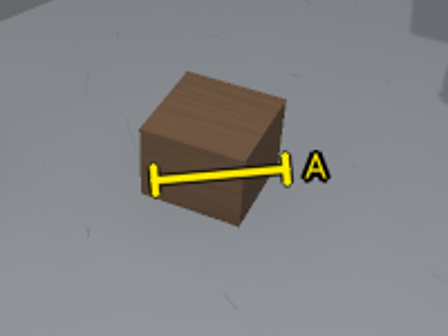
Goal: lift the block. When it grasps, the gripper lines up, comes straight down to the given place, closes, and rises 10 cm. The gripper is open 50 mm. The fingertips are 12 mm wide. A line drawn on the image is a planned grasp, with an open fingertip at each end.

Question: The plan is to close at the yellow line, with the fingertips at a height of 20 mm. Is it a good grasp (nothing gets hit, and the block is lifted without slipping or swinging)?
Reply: No
